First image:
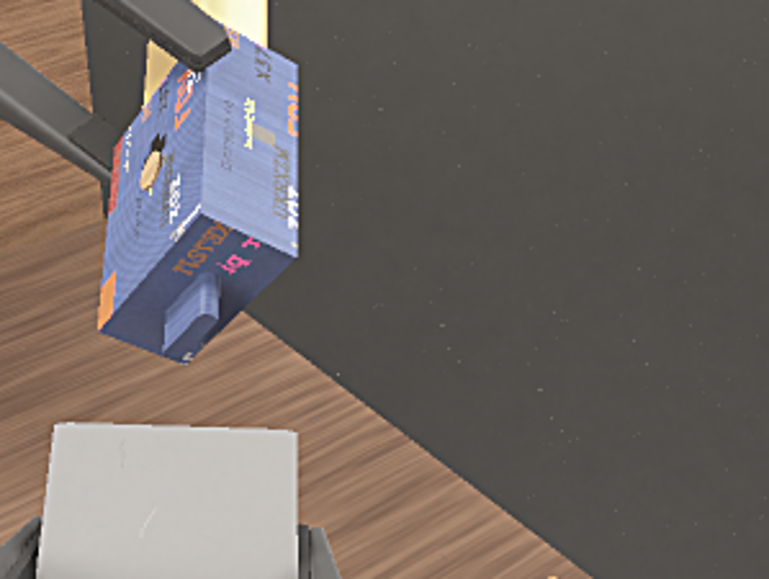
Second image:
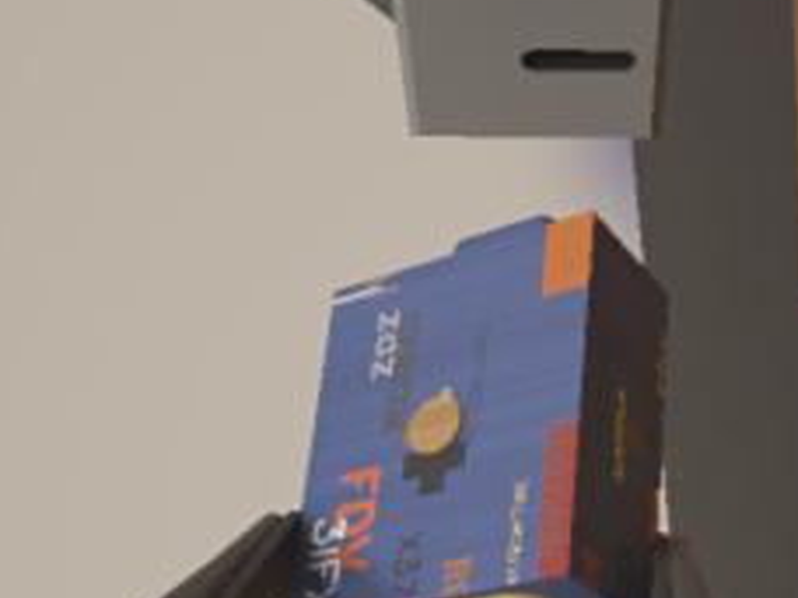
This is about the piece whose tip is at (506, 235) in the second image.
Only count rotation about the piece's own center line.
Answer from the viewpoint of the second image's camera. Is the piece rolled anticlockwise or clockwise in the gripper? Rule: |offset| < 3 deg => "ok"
anticlockwise

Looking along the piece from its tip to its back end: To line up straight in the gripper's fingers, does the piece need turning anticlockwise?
yes

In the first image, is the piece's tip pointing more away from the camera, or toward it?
toward

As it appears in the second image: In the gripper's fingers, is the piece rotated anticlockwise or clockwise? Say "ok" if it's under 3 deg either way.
anticlockwise

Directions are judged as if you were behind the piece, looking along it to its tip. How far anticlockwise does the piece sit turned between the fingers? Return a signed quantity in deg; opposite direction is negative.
31
